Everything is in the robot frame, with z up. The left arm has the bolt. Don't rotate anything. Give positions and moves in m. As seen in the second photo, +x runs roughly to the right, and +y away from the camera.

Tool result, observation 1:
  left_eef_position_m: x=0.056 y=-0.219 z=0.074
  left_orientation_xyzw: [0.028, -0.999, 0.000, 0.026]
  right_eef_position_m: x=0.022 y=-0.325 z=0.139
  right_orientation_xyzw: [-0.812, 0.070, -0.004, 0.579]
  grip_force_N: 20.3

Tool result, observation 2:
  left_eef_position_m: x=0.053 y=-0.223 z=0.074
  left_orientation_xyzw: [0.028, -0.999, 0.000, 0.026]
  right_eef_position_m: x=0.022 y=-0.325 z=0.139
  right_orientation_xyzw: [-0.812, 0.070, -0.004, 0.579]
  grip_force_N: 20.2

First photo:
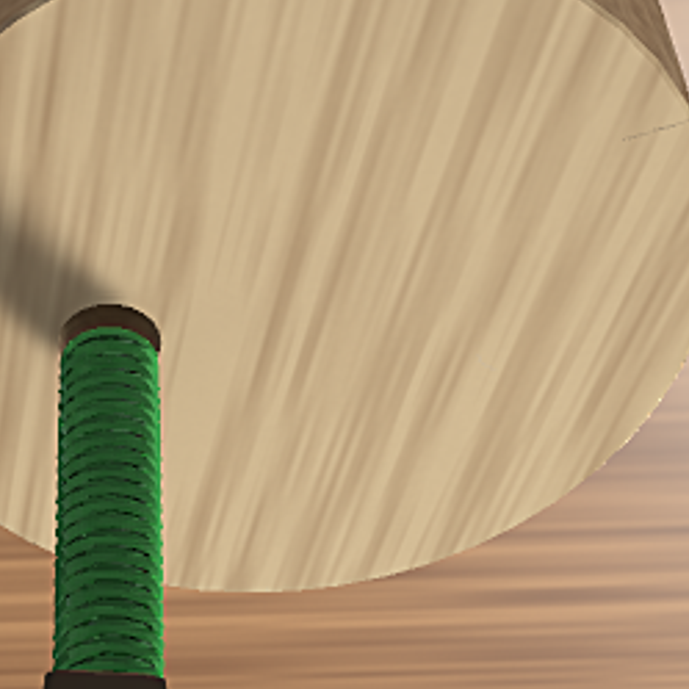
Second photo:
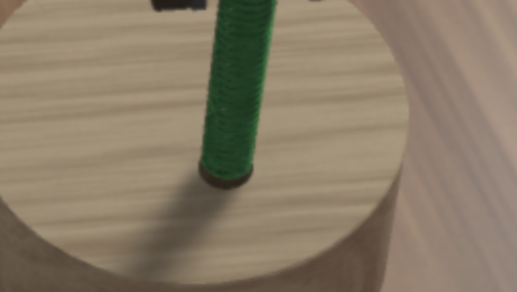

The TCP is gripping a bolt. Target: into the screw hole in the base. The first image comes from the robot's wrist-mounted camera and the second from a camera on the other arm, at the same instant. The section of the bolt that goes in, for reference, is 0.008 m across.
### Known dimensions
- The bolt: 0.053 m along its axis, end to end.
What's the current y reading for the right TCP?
-0.325 m
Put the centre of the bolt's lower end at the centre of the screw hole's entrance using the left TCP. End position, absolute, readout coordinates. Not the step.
x=0.053 y=-0.223 z=0.072
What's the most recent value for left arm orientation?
[0.028, -0.999, 0.000, 0.026]
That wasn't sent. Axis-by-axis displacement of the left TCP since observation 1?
x=-0.003 y=-0.004 z=0.000
